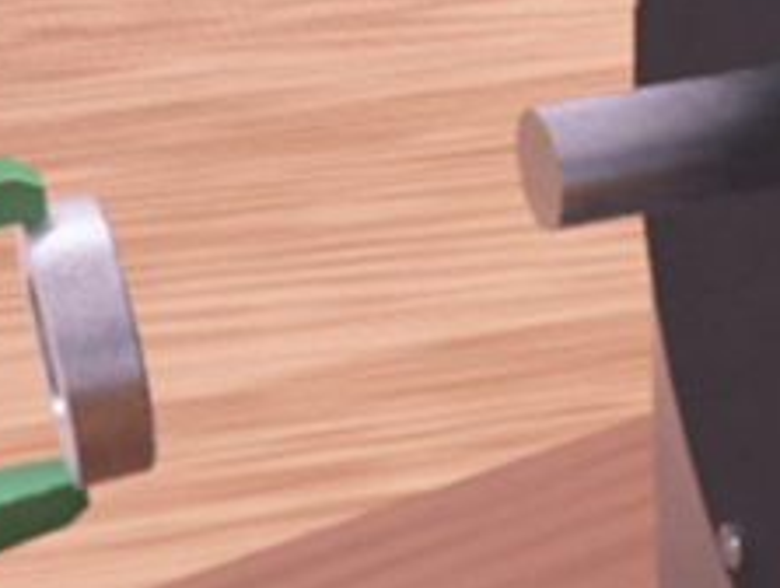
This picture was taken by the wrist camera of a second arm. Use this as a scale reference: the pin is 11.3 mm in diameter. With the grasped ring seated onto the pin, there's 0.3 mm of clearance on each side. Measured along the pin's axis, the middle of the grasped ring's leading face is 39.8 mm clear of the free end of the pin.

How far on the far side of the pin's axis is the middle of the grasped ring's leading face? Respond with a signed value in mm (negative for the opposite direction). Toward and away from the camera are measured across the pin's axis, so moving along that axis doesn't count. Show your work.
Leading end at (122, 331), pin at (538, 170)
Gap along the axis ≈ 39.8 mm
Pushed straight on, it lands at (611, 234)
Its miss has a component of 59.6 px towards the camera
Scale that way ≈ 3.85 px/mm
Offset = 59.6 / 3.85 = 15.5 mm
=> -15.5
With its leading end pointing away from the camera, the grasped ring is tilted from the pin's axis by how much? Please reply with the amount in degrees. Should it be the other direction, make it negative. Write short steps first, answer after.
If it were straight, the grasped ring would be seen about 84° from end-on
It's seen about 84° from end-on
Its rear end leans 84 - 84 = 0°
=> 0
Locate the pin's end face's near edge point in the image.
(558, 165)
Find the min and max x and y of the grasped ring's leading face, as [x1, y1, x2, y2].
[88, 193, 157, 469]
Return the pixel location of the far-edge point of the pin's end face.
(519, 175)
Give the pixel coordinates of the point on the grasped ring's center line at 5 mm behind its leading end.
(54, 347)
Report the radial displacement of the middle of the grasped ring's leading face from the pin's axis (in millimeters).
16.8 mm
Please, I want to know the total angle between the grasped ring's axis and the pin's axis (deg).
2 degrees
